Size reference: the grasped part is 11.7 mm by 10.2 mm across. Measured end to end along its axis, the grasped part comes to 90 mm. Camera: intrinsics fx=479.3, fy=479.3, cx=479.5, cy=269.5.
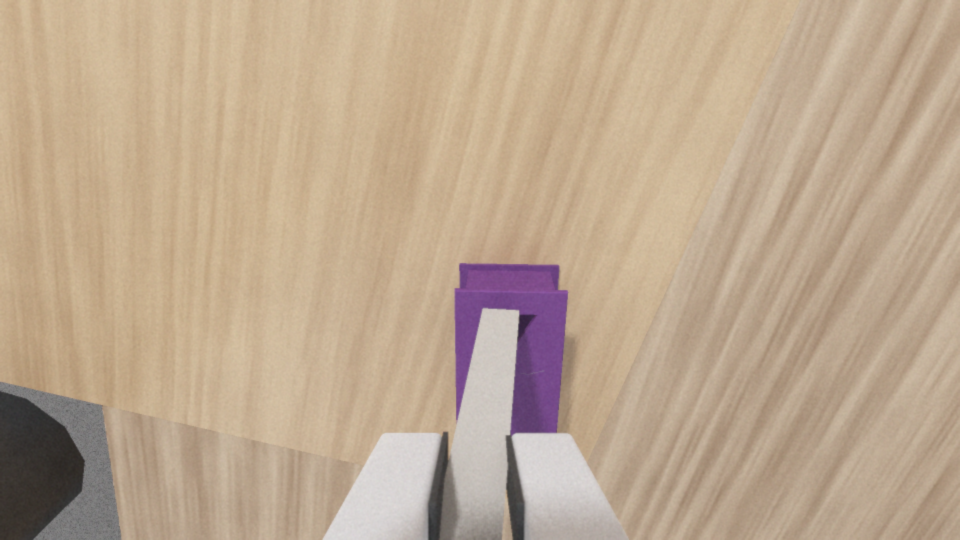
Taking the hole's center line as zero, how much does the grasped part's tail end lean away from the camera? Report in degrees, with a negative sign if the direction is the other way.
1
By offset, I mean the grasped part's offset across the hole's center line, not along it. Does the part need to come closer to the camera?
No.
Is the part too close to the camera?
Yes.
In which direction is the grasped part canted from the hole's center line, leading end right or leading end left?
Right
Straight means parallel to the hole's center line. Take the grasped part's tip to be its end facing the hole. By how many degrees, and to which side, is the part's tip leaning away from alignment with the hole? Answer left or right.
5 degrees, right
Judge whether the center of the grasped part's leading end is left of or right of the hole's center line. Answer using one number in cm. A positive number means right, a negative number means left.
-0.5
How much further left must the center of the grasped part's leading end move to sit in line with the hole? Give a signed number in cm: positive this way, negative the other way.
-0.5
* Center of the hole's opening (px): (515, 325)
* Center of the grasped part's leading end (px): (500, 318)
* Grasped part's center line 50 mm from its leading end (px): (485, 423)
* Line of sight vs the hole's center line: 28°
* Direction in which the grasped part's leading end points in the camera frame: [0.11, -0.39, 0.91]
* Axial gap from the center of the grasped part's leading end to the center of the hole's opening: 0.6 cm
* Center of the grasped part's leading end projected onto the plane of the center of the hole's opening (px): (500, 309)
